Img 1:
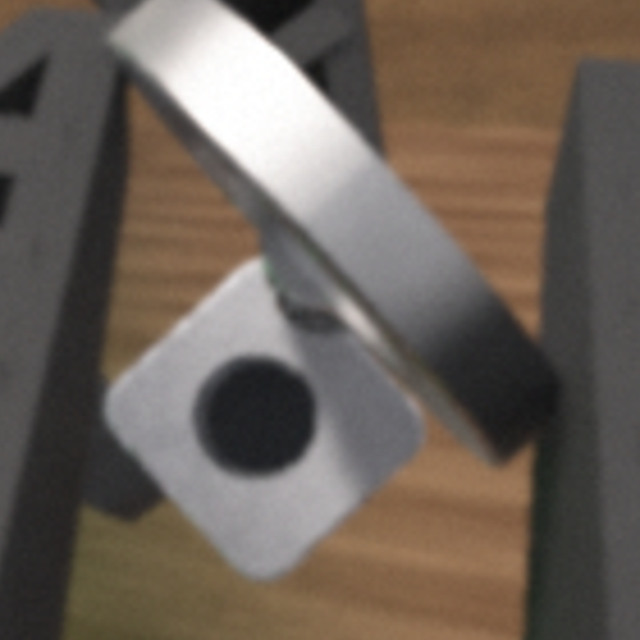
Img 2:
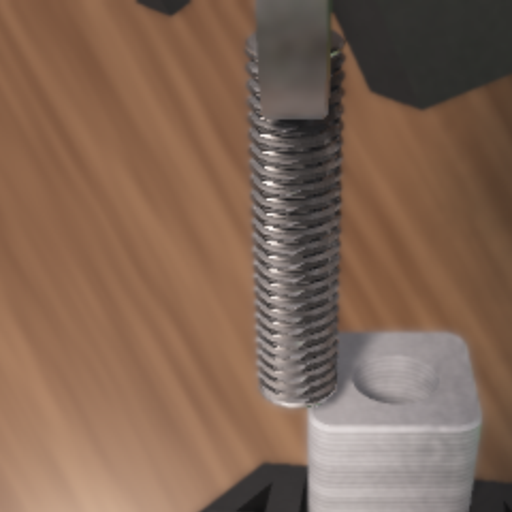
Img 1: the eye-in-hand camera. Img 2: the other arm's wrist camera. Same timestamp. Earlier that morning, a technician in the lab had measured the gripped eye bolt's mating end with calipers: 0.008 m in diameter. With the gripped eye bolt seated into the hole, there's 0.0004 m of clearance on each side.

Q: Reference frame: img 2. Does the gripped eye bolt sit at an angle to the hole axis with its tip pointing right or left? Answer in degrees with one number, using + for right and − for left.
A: 0.0
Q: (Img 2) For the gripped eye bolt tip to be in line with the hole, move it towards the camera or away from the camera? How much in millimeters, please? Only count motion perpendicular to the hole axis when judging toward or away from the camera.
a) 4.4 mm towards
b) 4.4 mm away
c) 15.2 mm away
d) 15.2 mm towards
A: b
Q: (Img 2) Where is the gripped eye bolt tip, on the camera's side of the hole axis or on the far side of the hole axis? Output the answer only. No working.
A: Camera's side
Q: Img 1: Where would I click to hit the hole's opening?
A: [255, 417]
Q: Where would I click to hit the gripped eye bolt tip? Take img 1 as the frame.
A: [323, 278]
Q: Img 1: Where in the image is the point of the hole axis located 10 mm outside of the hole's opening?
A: [252, 416]
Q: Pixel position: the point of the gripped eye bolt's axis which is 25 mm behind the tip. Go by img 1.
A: [327, 250]
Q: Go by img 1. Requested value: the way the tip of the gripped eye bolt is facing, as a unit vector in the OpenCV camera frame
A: [0.08, 0.11, 0.99]
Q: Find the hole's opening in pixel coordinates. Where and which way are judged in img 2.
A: [395, 378]
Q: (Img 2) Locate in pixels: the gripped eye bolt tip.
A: [297, 387]
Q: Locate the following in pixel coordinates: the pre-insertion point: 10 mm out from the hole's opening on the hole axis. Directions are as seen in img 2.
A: [402, 290]
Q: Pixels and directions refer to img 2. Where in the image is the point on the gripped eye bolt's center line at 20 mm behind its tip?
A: [296, 189]
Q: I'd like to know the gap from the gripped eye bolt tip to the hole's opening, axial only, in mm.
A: 1.7
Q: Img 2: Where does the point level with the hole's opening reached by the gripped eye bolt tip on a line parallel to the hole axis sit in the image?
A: [297, 401]
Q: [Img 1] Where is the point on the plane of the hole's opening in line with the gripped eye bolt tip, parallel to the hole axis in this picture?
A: [323, 280]
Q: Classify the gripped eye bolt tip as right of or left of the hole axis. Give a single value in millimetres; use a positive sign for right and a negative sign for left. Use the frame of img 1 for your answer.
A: +4.8
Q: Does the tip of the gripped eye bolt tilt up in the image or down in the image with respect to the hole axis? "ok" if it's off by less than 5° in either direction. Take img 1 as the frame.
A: ok
